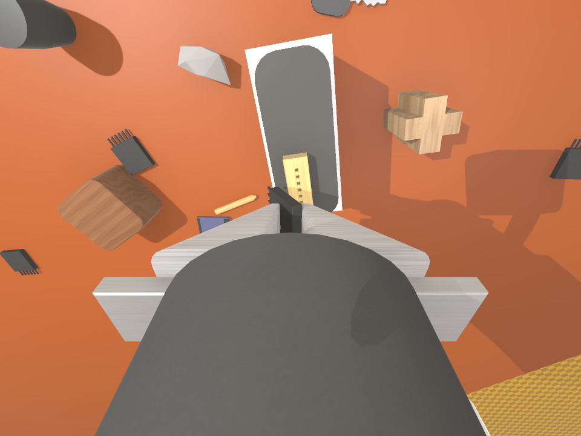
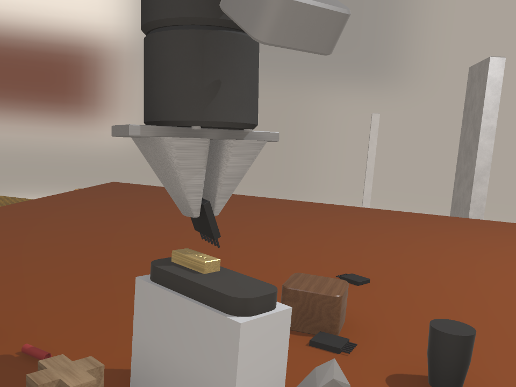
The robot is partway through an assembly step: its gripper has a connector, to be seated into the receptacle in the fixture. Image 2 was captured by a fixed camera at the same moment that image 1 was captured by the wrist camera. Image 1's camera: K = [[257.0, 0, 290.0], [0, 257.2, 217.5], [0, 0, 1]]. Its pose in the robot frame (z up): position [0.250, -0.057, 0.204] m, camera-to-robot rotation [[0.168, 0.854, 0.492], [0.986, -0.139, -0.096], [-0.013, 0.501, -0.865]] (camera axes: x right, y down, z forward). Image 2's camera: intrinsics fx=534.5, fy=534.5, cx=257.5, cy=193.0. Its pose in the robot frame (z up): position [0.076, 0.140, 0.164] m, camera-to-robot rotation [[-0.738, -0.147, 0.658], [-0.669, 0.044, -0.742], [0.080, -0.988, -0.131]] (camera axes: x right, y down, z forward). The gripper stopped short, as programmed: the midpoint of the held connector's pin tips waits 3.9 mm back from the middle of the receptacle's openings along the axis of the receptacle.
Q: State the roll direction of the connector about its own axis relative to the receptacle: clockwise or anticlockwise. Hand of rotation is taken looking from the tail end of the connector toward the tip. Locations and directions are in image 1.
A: clockwise

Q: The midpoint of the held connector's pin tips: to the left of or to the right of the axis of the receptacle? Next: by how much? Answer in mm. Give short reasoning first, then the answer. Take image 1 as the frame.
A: Tip at (269, 204), receptacle at (299, 186)
Gap along the axis ≈ 3.9 mm
Pushed straight in, it lands at (269, 200)
Its miss has a component of 28.1 px to the left
Scale that way ≈ 1.98 px/mm
Offset = 28.1 / 1.98 = 14.2 mm
Answer: 14.2 mm left

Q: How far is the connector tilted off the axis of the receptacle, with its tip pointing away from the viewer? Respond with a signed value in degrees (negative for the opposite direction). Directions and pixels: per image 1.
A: 7

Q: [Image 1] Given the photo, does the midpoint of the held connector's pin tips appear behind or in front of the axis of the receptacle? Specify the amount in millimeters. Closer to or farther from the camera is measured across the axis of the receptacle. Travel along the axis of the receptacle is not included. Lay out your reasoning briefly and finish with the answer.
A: Image 1: tip at (269, 204), receptacle at (299, 186)
Image 2: tip at (210, 243), receptacle at (195, 254)
Let g be the gap along the axis, d the offset away from image 1's camera, and s the offset to the right in image 1
s ≈ -14.2 mm
In image 1 it looks 7.8 mm out along the axis: 0.39 g + 0.91 d + 0.13 s = 7.8
In image 2 it looks 7.4 mm out along the axis: 0.97 g + 0.22 d - 0.12 s = 7.4
Solving: g = 3.8 mm, d = 9.0 mm
Answer: 9.0 mm behind

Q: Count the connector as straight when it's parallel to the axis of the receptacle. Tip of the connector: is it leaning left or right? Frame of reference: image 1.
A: Left.

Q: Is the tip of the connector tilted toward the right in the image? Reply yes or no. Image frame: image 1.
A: no
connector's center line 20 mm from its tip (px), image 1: (285, 219)
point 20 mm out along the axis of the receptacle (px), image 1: (299, 205)
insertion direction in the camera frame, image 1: [0.01, -0.50, 0.87]
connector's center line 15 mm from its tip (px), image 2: (203, 222)
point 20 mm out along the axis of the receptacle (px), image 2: (198, 220)
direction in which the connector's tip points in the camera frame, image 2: [0.23, 0.87, 0.44]
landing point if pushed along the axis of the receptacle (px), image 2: (210, 249)

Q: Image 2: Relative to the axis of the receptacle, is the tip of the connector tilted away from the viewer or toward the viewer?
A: away

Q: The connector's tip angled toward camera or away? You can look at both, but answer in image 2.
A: away

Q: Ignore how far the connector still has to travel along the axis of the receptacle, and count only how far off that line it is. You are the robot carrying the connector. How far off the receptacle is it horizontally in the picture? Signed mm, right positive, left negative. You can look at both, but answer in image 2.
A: +8.3 mm

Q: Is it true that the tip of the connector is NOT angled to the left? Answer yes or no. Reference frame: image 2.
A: yes
